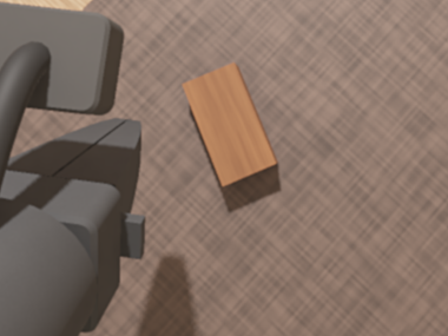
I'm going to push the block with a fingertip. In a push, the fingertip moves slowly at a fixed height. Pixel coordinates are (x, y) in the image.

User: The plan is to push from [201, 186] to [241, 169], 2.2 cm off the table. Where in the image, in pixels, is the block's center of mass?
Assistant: [231, 124]

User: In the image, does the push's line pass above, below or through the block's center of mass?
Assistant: Below it

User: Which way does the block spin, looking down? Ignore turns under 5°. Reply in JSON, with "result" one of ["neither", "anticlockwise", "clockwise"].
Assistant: {"result": "anticlockwise"}
